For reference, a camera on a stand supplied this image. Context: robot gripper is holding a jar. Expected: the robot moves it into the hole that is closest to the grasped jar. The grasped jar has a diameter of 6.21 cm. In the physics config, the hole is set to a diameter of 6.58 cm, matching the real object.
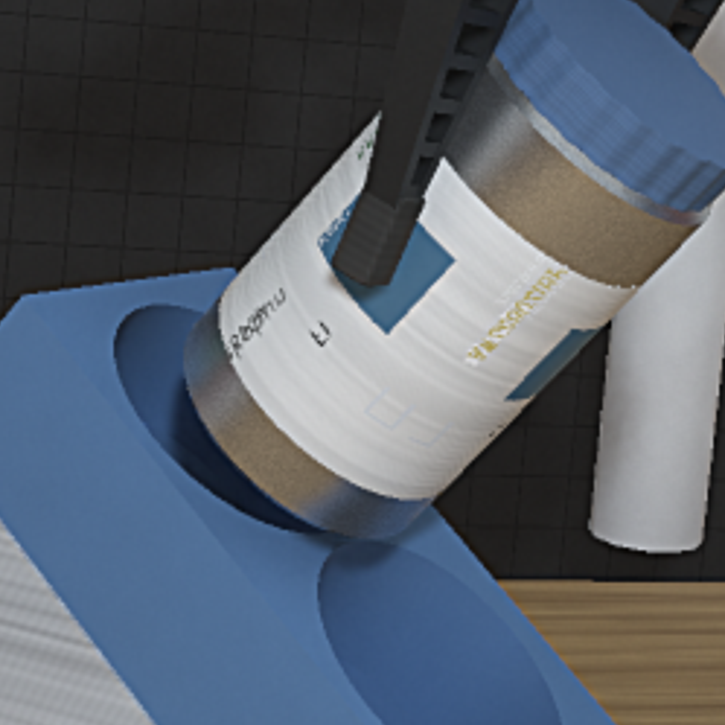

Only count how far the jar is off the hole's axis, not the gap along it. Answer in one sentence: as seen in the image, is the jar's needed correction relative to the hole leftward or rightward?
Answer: Its needed correction is leftward.
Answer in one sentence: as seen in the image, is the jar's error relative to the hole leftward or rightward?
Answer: Its error is rightward.
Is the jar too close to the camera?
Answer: Yes.
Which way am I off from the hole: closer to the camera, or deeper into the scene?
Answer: Closer to the camera.
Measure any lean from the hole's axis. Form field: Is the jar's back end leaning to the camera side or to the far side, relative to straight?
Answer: The back end leans 2° to the camera side.
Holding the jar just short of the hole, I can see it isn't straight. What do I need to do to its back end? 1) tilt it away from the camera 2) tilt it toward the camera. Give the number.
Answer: 1
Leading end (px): [298, 428]
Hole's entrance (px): [240, 415]
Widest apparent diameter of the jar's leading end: 272 px
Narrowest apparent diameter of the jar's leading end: 137 px
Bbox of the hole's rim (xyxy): [115, 304, 360, 533]
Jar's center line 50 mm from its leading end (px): [444, 269]
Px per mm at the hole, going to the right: 4.6
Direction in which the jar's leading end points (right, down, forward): [-0.63, 0.69, 0.35]
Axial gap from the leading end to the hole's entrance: 11.1 mm
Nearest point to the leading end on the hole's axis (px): [271, 381]
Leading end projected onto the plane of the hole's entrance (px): [267, 462]
